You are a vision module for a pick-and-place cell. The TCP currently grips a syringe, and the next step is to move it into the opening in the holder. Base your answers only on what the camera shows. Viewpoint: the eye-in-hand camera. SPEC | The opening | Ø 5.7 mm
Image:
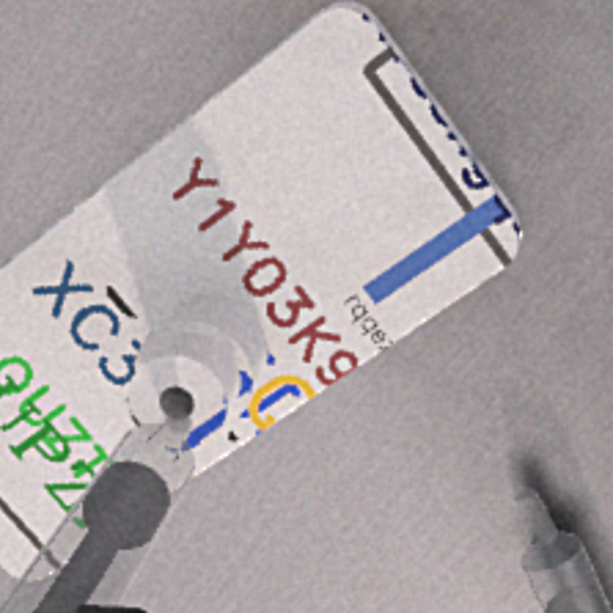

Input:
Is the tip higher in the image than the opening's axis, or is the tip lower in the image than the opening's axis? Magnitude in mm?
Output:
lower, 3 mm
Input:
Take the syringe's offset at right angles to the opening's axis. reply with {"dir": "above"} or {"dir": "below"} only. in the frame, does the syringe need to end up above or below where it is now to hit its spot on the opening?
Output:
{"dir": "above"}
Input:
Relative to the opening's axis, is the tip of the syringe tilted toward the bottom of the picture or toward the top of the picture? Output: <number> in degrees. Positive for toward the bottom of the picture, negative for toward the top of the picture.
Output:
-1
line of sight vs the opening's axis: 27 degrees
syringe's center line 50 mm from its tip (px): (68, 594)
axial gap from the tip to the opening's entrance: 0 mm
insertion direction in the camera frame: [0.11, -0.38, 0.92]
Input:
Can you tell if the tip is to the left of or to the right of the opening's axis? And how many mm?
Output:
0 mm
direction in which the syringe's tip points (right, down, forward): [0.13, -0.40, 0.91]
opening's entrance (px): (176, 403)
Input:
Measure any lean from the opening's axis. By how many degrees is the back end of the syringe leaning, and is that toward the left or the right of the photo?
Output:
2°, toward the left.
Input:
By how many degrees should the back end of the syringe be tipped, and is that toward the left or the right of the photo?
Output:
2°, toward the right.
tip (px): (179, 423)
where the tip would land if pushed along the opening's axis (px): (179, 422)
